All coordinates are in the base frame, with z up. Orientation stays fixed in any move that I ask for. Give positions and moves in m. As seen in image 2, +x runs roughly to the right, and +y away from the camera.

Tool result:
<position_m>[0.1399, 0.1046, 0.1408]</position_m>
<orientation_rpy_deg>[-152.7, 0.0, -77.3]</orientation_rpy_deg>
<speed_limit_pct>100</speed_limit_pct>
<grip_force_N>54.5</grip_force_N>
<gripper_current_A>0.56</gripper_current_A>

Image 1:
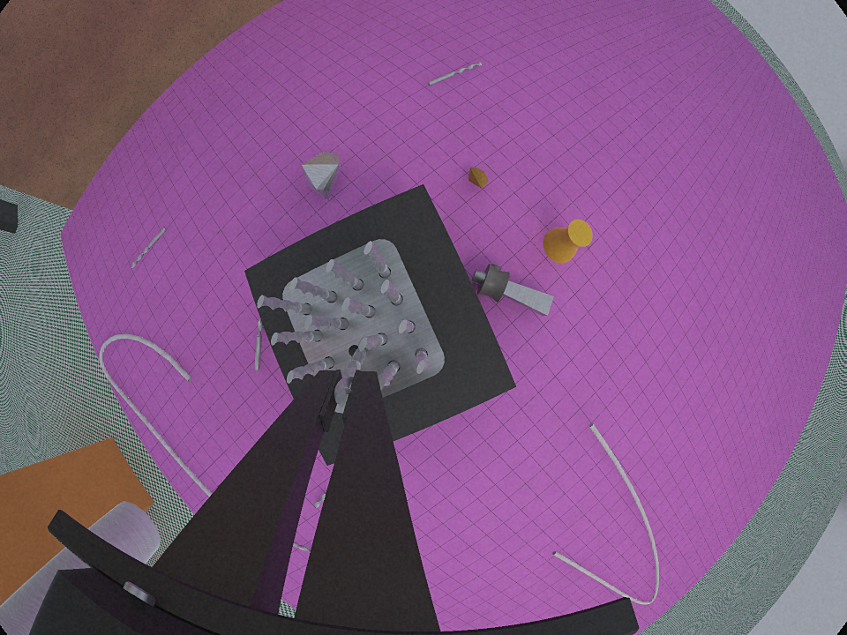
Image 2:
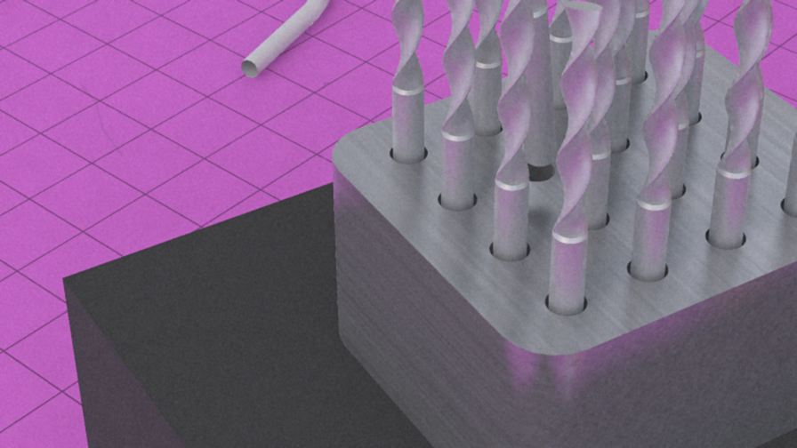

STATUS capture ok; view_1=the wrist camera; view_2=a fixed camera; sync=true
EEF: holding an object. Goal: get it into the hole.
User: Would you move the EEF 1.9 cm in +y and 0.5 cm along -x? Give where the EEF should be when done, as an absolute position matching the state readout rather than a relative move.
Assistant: [0.1349, 0.1236, 0.1408]
